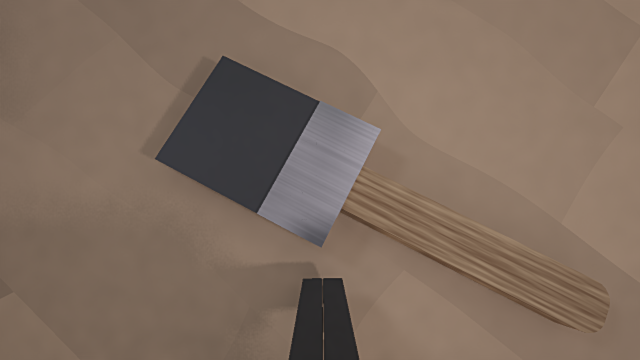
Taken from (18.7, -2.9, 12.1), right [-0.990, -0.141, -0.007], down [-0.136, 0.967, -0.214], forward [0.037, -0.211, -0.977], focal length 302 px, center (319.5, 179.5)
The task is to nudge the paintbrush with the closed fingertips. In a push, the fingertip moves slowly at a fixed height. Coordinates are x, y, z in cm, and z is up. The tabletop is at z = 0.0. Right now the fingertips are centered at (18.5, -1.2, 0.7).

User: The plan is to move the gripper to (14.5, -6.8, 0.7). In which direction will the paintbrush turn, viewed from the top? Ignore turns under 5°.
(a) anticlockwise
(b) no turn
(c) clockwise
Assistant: a

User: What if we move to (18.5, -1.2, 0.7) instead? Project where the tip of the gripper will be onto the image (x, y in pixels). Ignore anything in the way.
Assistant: (322, 294)

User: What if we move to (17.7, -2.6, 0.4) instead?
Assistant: (346, 257)

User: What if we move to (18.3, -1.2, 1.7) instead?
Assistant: (326, 299)

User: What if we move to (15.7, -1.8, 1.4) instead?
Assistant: (407, 292)
